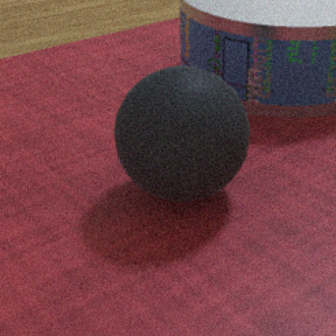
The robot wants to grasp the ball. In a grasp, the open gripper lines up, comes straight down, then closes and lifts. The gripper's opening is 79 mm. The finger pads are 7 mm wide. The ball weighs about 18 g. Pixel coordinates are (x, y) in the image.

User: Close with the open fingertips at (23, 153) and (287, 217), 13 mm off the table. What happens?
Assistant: A finger catches its edge, and pushes it aside.
